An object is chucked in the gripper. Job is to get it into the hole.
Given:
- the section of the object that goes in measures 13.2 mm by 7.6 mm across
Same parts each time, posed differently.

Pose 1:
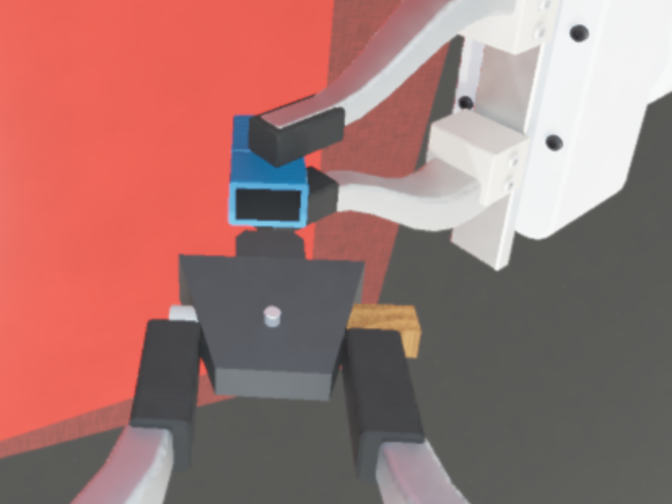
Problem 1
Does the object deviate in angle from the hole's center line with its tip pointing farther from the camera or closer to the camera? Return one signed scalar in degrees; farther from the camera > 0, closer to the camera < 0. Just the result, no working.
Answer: 0

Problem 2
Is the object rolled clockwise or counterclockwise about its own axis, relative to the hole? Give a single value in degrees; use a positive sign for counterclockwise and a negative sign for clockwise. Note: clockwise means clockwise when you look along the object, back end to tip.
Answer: 0

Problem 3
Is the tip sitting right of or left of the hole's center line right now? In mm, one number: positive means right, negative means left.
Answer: 0.0
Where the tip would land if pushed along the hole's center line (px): (267, 205)

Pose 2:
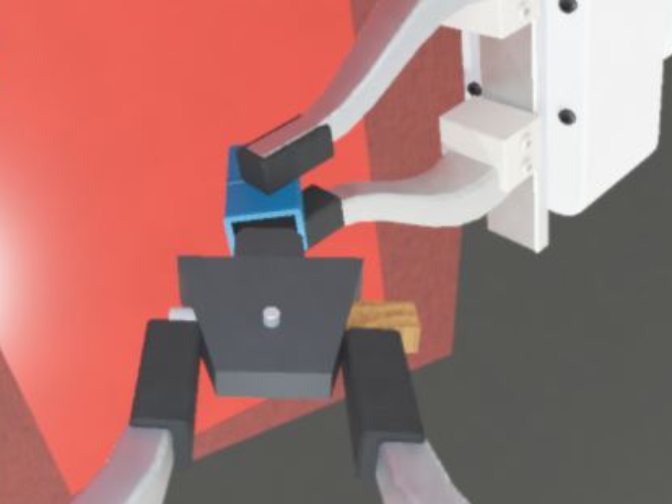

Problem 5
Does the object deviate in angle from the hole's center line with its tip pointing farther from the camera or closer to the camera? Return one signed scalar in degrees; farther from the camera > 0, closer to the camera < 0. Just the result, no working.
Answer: -1

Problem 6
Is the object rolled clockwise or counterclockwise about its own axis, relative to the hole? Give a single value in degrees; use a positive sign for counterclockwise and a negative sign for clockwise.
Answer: -9

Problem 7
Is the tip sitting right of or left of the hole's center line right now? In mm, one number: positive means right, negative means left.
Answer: 0.5
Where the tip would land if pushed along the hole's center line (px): (267, 205)
